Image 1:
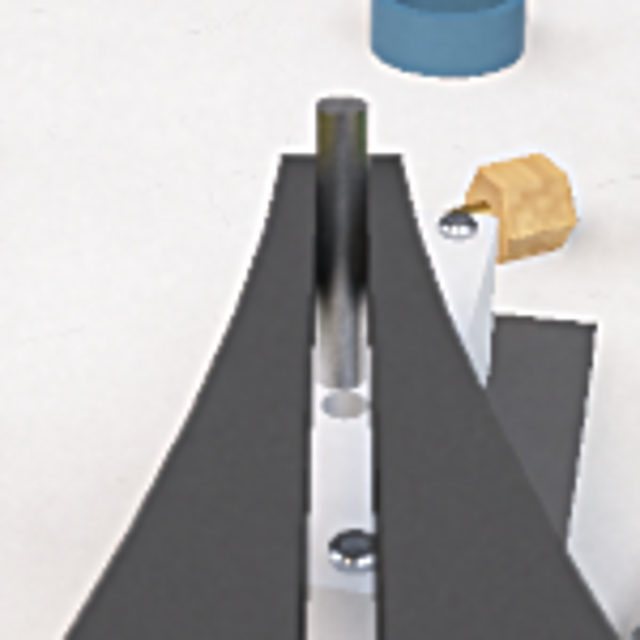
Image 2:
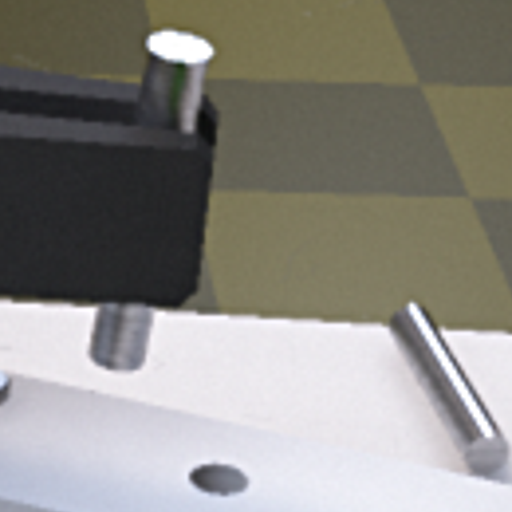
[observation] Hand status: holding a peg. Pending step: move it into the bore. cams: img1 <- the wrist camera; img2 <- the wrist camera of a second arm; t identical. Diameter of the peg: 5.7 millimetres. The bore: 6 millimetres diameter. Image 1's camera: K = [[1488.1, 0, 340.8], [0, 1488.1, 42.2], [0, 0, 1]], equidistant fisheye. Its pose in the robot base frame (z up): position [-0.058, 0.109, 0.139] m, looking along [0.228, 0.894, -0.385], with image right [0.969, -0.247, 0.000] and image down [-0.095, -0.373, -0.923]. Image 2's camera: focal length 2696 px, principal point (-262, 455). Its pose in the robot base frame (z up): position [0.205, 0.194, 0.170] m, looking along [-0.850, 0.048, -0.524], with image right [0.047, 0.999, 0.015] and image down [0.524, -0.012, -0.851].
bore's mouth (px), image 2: (219, 479)
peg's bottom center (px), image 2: (116, 357)
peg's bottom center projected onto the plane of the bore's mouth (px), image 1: (341, 461)
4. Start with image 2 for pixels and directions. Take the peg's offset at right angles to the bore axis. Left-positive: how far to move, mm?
-11 mm
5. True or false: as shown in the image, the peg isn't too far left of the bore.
False
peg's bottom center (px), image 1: (341, 378)
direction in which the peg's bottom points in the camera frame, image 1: [0.00, 0.95, 0.30]
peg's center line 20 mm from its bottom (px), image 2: (153, 176)
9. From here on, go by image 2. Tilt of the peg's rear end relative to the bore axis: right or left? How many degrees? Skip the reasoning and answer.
5° right
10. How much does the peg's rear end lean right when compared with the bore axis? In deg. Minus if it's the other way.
5
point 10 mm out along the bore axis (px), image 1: (344, 339)
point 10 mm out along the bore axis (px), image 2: (230, 393)
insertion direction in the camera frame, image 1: [0.00, 0.92, 0.38]
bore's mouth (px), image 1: (344, 404)
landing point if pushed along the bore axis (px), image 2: (105, 463)
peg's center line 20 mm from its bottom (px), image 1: (341, 219)
